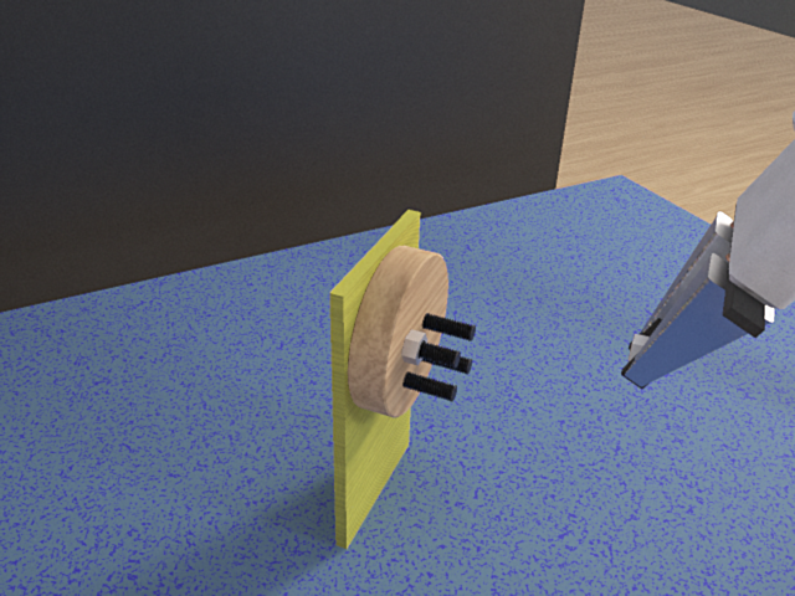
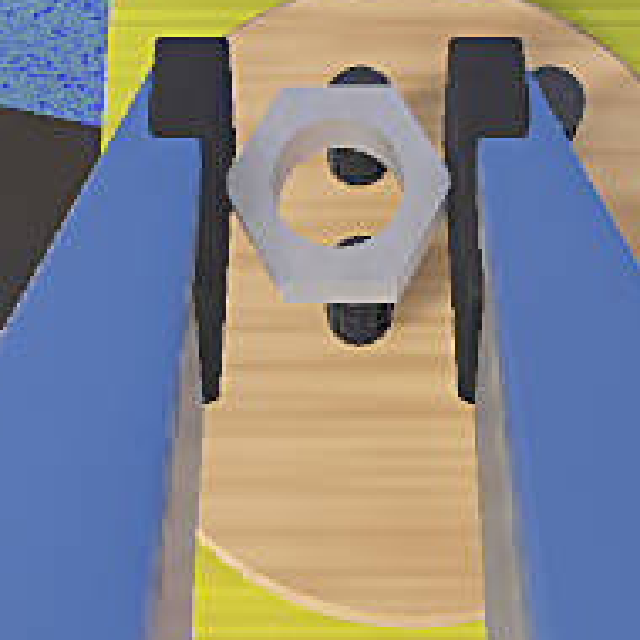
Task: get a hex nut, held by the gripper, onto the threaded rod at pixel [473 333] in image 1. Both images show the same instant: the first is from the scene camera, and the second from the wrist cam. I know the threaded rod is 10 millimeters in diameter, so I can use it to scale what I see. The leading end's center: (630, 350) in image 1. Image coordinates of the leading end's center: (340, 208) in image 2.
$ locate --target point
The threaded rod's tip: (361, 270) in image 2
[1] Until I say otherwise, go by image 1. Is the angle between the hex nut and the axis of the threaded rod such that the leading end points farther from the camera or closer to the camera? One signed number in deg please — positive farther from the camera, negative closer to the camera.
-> -2

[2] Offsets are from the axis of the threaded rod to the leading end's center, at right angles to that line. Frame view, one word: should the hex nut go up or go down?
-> down

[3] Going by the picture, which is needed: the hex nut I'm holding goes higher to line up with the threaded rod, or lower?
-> lower

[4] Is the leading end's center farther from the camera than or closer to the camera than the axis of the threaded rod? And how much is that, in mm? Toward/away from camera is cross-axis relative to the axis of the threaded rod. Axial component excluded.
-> closer, 5.5 mm

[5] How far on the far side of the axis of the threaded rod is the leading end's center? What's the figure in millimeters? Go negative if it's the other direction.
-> -5.5
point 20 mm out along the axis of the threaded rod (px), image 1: (507, 342)
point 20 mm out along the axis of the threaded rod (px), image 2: (363, 234)
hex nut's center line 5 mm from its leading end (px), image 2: (338, 193)
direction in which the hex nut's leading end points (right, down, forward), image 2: [0.03, 0.41, 0.91]
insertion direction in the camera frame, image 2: [0.00, 0.41, 0.91]
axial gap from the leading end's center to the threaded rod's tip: 84.3 mm
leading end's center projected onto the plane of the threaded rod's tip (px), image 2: (340, 373)
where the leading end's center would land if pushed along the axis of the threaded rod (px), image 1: (476, 311)

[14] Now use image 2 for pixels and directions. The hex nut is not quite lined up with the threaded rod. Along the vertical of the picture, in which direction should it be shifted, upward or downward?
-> Upward

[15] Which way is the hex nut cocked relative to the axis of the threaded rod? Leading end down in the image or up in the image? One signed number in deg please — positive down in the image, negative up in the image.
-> 0
